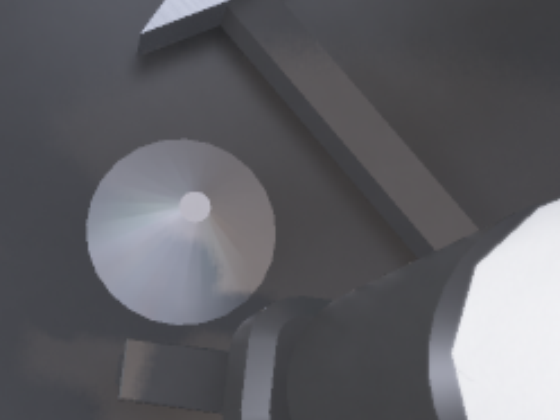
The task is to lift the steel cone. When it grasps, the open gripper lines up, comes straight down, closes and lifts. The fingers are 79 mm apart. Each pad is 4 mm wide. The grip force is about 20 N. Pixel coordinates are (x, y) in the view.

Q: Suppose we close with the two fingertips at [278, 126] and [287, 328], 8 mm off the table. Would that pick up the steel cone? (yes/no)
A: no
